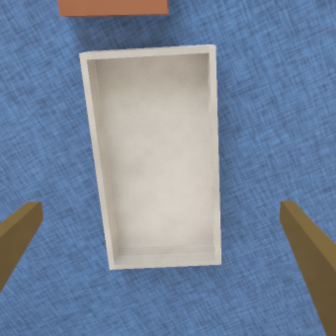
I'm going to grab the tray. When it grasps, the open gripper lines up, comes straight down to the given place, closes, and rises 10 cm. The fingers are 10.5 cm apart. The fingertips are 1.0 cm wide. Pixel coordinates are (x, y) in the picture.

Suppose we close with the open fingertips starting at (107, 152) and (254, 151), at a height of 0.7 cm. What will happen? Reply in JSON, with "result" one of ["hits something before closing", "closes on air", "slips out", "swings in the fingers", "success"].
{"result": "hits something before closing"}
